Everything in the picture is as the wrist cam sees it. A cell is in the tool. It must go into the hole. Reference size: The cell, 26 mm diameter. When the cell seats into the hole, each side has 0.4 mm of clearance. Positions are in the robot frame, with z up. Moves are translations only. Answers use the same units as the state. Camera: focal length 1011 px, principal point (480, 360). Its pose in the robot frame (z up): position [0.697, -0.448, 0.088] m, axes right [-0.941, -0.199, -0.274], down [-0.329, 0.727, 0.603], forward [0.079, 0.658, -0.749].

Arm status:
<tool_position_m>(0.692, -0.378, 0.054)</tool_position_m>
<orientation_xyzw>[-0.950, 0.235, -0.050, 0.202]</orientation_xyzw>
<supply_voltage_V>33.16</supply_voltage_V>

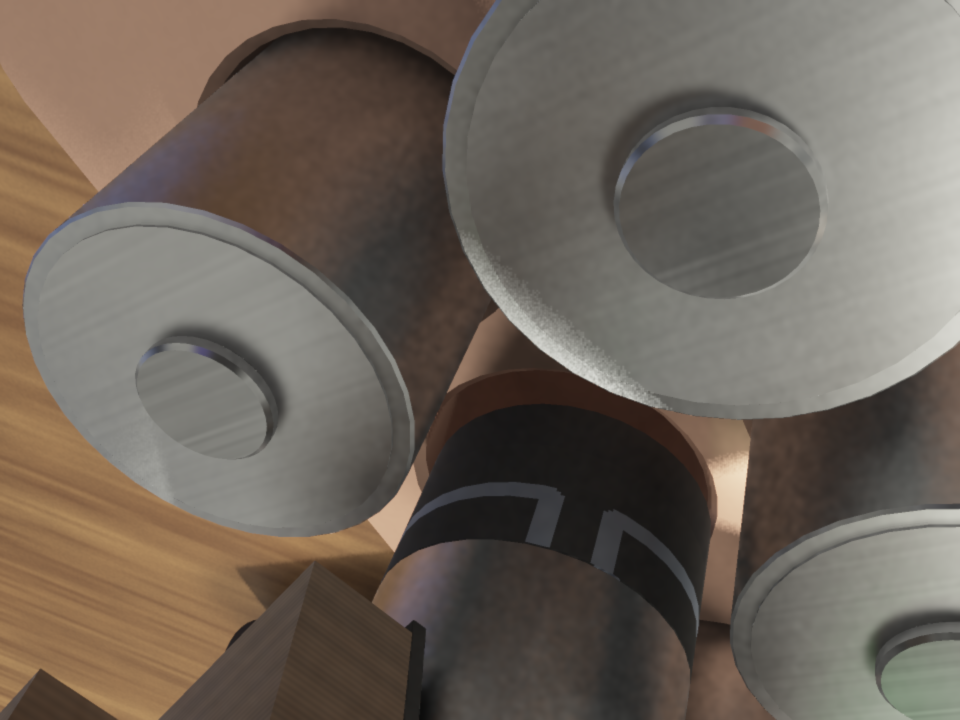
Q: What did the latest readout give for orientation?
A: [-0.950, 0.235, -0.050, 0.202]
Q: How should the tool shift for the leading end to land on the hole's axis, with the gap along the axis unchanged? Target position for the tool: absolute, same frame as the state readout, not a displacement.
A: (0.693, -0.379, 0.054)
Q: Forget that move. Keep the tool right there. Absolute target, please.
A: (0.692, -0.378, 0.054)
